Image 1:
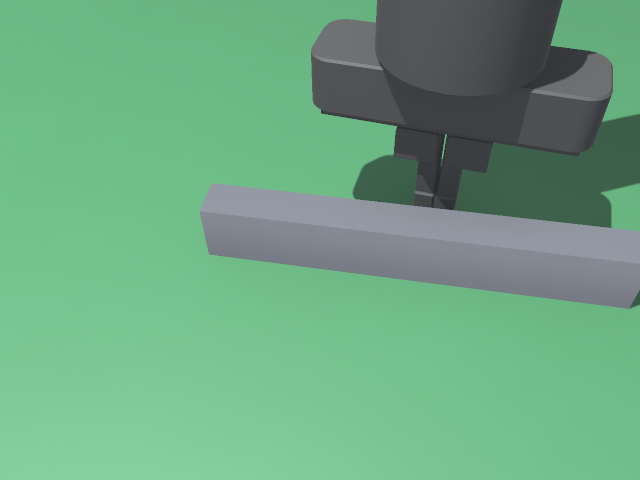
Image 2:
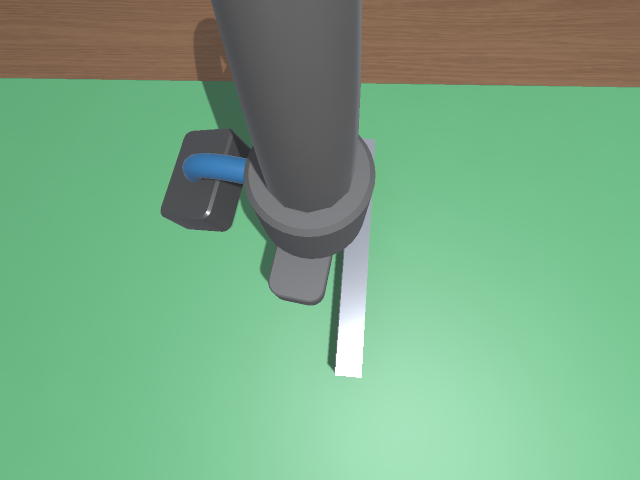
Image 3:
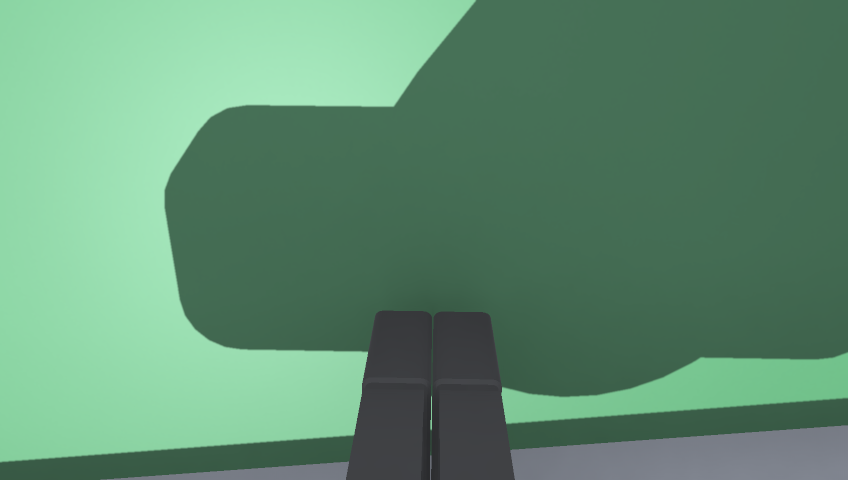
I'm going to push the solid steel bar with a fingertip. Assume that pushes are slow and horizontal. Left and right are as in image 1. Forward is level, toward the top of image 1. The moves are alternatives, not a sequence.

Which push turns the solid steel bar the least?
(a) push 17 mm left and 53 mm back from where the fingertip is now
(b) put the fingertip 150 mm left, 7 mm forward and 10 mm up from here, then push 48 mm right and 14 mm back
(b)

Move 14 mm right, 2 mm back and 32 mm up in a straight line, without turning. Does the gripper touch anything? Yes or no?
No

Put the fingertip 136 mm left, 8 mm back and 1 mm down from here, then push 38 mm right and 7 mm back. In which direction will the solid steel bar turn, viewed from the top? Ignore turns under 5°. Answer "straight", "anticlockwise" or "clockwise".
straight

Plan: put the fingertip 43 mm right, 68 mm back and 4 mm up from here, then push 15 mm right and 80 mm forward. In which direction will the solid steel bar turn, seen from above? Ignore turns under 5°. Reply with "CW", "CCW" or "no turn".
CCW

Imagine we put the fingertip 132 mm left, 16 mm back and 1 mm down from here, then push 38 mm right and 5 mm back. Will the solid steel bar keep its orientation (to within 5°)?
Yes

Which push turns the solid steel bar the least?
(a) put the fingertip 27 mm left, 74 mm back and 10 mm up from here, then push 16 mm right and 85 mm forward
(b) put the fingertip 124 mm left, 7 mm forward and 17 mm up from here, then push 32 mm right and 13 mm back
(b)

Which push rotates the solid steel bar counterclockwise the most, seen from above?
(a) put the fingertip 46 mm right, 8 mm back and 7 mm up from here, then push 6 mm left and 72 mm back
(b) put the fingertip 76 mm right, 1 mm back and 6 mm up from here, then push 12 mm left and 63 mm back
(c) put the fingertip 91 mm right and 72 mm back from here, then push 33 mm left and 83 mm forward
(c)

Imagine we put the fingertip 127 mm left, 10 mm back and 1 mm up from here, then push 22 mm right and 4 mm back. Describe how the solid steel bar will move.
It slides along with almost no turn.
